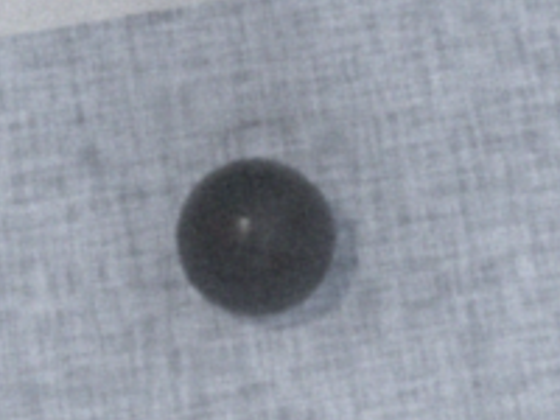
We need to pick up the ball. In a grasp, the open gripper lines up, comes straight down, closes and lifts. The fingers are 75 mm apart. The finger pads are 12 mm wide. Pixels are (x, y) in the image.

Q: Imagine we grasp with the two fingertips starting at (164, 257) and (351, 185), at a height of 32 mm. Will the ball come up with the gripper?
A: Yes.
